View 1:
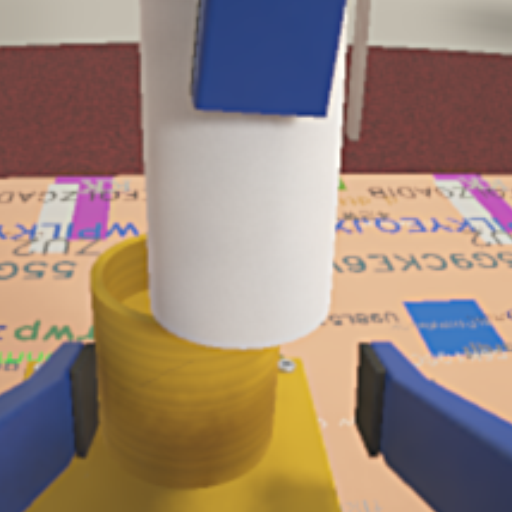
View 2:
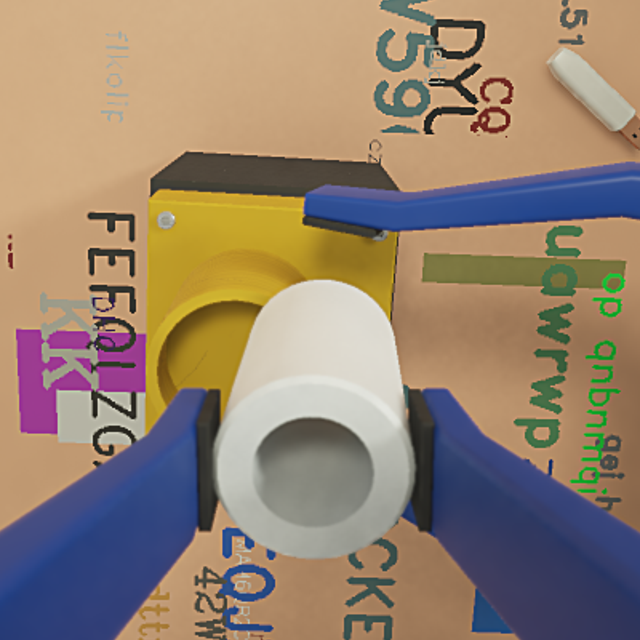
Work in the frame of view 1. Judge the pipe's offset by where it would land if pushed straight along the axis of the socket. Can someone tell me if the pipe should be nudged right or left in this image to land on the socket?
It should be nudged left.

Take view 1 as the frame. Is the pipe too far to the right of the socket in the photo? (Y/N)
Y

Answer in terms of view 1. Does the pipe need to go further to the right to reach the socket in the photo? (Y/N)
N

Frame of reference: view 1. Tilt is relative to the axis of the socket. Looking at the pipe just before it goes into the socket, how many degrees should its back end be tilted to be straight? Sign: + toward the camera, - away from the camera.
+3°

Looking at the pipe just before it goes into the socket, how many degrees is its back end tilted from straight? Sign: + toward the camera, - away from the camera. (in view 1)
-3°

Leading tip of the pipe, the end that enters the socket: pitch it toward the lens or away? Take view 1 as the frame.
Away

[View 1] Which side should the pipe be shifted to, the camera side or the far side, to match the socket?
The far side, 20.0 mm.
